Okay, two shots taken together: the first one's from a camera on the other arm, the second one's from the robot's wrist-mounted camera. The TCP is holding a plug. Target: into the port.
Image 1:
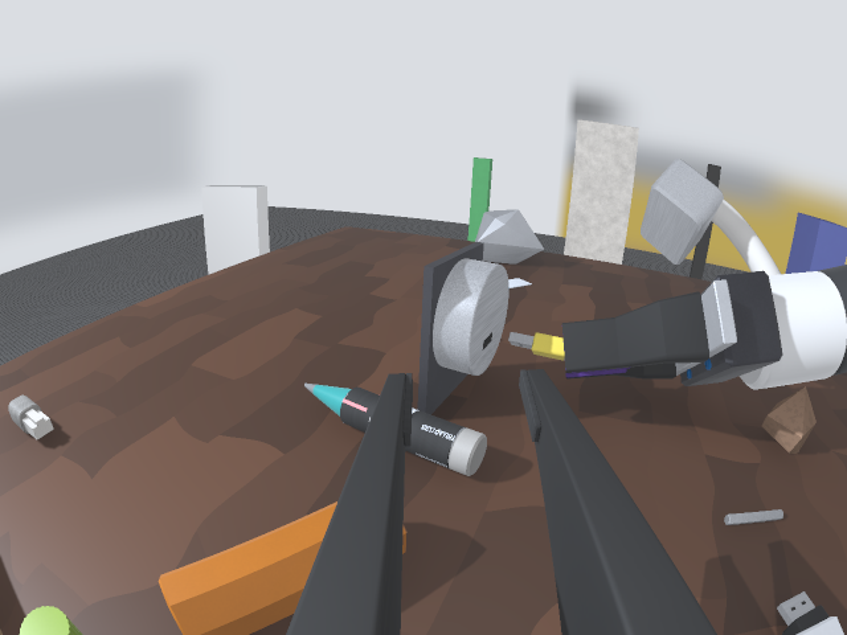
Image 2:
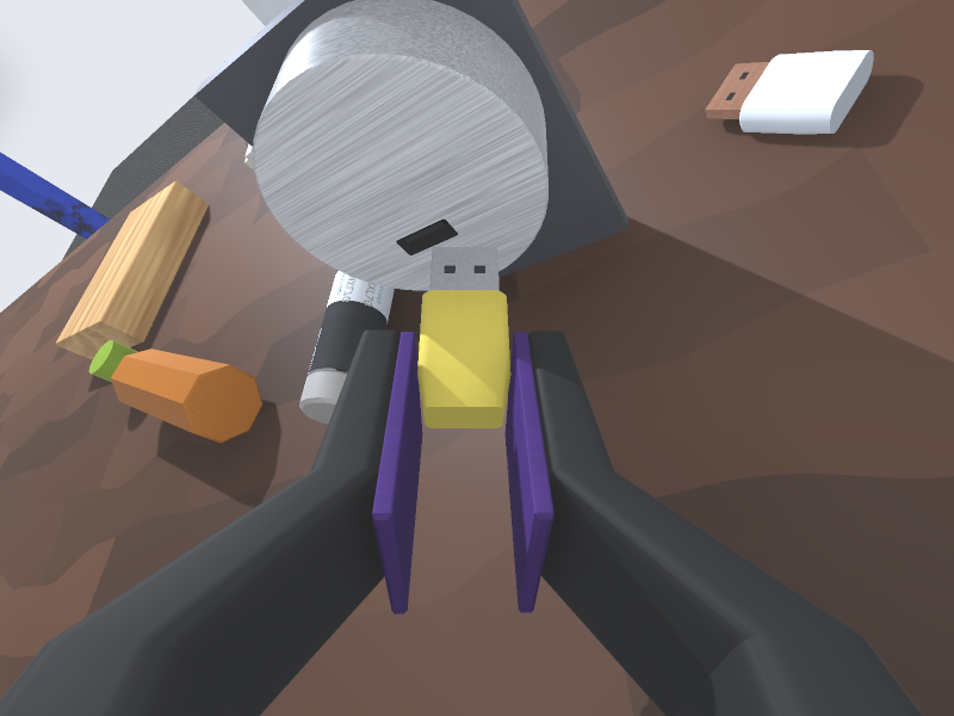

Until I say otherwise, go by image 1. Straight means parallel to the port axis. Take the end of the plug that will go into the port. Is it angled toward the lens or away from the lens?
Toward the lens
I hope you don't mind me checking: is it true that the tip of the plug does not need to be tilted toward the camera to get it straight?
Yes
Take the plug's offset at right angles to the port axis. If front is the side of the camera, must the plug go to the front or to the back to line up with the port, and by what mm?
To the front, 9 mm.
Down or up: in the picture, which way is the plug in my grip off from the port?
up
